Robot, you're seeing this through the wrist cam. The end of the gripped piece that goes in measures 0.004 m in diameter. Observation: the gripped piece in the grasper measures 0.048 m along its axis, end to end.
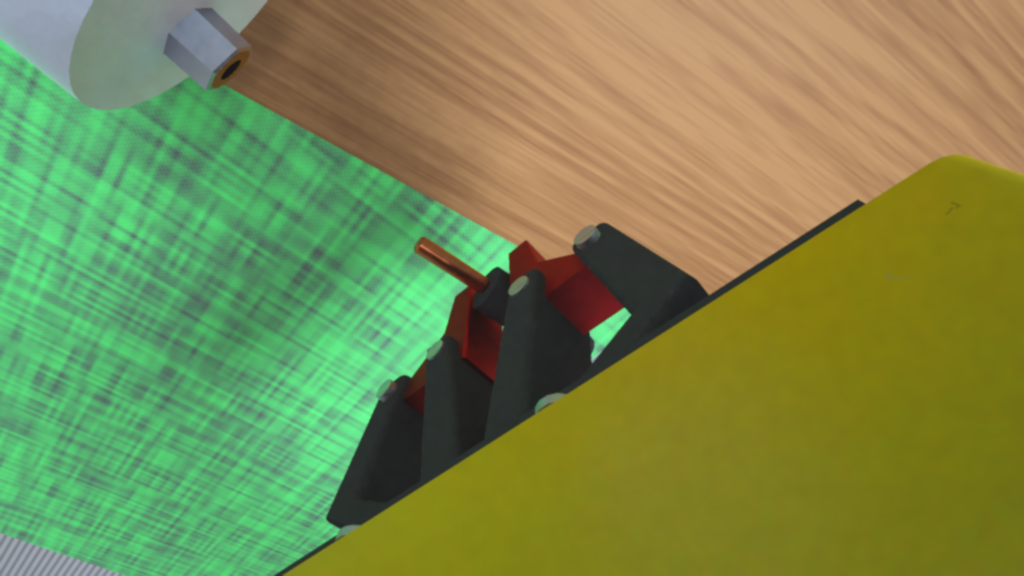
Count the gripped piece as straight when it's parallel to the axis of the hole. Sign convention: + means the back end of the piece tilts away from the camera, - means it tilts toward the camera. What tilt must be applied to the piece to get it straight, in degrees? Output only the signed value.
+4.3

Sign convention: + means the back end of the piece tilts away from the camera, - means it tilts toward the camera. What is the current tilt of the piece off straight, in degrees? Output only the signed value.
-4.3

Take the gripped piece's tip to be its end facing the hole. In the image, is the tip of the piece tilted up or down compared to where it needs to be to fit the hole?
down

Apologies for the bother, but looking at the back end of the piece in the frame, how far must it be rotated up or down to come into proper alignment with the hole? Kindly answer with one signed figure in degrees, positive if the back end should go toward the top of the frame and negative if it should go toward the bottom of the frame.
-10.0°
